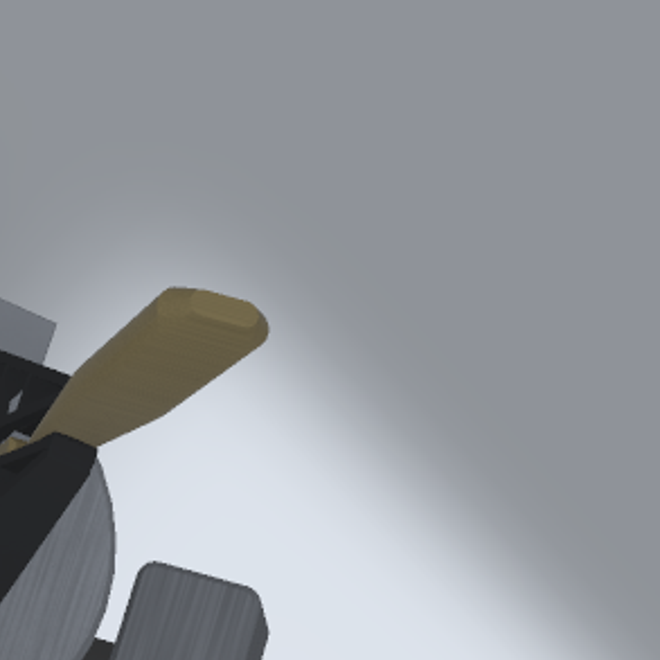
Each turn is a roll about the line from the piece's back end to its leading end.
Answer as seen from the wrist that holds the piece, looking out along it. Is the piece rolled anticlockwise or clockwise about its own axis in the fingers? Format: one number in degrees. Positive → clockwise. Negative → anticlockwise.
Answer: 8
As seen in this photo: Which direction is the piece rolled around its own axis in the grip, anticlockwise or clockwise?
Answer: Anticlockwise
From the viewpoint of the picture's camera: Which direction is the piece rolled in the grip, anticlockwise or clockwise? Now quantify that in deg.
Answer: 8° anticlockwise
